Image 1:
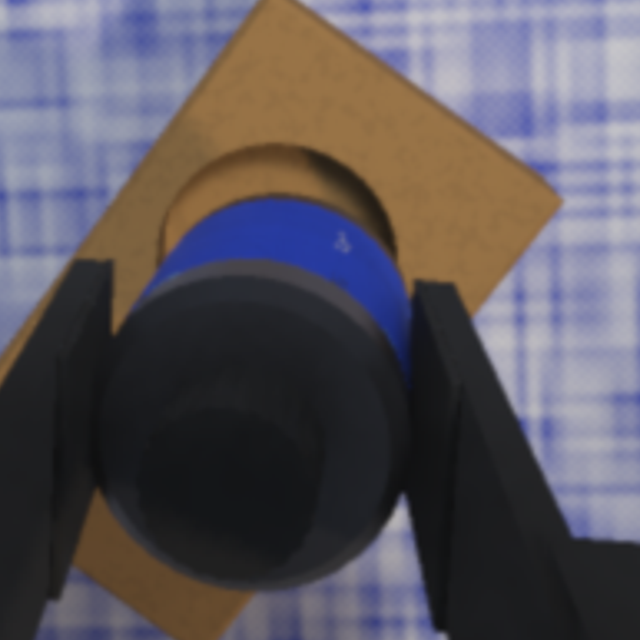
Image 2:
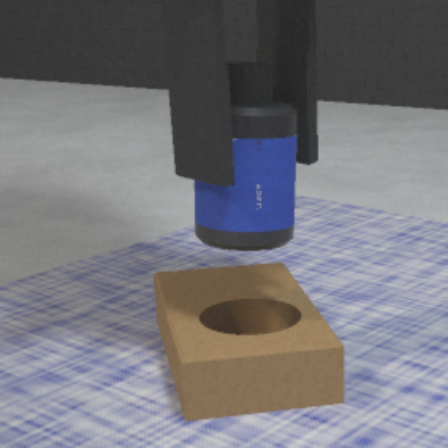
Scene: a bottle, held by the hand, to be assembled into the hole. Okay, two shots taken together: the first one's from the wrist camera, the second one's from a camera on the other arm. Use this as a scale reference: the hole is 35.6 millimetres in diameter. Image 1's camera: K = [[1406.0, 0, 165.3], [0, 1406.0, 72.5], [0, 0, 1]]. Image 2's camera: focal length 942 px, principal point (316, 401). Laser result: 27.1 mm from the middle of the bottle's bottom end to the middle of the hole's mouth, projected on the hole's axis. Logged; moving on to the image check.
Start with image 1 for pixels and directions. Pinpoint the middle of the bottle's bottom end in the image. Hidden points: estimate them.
(283, 314)
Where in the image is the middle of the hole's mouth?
(276, 262)
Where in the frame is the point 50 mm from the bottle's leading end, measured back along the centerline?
(233, 469)
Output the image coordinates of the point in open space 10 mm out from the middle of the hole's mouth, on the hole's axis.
(274, 280)
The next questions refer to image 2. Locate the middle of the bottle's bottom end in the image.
(244, 240)
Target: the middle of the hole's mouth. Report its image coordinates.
(250, 315)
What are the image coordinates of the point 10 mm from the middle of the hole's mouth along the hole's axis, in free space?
(249, 288)
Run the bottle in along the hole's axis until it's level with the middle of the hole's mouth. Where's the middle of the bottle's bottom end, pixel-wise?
(247, 317)
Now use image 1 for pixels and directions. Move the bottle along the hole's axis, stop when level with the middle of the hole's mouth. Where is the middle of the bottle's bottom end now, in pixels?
(287, 262)
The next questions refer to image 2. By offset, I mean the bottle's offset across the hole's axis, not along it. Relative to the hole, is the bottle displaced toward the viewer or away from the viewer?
Toward the viewer
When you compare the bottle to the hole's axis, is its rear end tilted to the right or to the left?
Right
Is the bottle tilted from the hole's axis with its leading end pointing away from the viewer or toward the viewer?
Toward
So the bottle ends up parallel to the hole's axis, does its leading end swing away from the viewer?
Yes
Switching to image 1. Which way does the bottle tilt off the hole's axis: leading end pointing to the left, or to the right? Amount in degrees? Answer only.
Right, 4.1°
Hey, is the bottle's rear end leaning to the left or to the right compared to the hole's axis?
Left
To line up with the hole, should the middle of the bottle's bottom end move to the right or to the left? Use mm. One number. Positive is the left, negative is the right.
1.6
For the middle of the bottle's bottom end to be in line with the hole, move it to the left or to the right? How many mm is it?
Left, 1.6 mm
